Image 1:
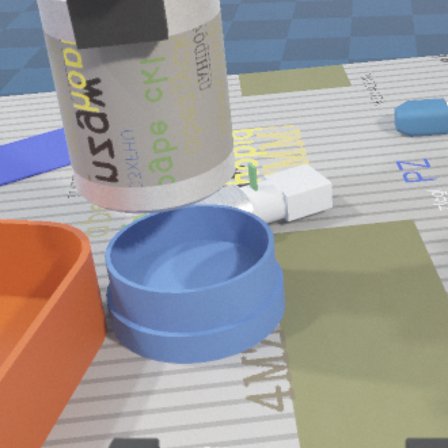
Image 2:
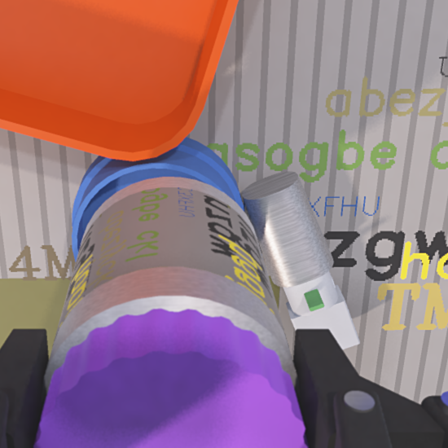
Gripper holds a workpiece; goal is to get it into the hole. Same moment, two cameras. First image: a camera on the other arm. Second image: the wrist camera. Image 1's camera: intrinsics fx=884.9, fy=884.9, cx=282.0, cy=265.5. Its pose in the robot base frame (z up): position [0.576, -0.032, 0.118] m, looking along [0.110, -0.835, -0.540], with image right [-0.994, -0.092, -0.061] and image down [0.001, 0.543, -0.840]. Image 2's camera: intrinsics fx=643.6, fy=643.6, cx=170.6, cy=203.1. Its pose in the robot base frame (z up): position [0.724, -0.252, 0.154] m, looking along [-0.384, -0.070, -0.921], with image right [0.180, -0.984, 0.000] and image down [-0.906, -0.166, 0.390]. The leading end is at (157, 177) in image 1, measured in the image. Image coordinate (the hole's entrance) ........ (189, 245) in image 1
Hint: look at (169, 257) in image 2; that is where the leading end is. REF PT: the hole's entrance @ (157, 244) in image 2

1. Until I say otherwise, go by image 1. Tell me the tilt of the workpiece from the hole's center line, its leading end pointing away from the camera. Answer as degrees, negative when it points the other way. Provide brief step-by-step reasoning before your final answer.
If it were straight, the workpiece would be seen about 64° from end-on
It's seen about 64° from end-on
Its back end leans 64 - 64 = 0°
Answer: 0

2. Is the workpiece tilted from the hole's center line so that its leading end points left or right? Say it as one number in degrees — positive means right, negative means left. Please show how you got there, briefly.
Leading end at (157, 177)
30 mm back along its center line: (142, 83)
If it were straight, that would be at (142, 83)
The difference has a component of 0.1 px right
At about 3.53 px/mm, that's 0.1 / 3.53 = 0.0 mm
Its back end leans asin(0.0 / 30) = 0° that way
Answer: 0

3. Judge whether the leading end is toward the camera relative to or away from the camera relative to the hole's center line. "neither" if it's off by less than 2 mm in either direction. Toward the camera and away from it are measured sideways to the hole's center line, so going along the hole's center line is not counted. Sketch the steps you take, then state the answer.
Image 1: leading end at (157, 177), hole at (189, 245)
Image 2: leading end at (169, 257), hole at (157, 244)
Let g be the gap along the axis, d the offset away from image 1's camera, and s the offset to the right in image 1
s ≈ -6.9 mm
In image 1 it looks 21.5 mm out along the axis: 0.86 g + 0.51 d + 0.01 s = 21.5
In image 2 it looks 3.5 mm across the axis (right is positive): 0.99 d + 0.13 s = 3.5
Solving: g = 22.4 mm, d = 4.4 mm
Answer: away
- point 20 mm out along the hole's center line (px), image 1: (181, 188)
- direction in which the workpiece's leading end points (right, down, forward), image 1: [0.06, 0.84, 0.54]
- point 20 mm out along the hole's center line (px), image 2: (156, 275)
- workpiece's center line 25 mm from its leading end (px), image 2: (170, 306)
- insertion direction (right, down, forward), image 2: [0.00, -0.39, 0.92]
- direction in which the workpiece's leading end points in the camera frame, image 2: [-0.01, -0.39, 0.92]
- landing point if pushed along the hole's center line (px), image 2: (170, 222)
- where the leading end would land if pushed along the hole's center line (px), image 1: (166, 240)
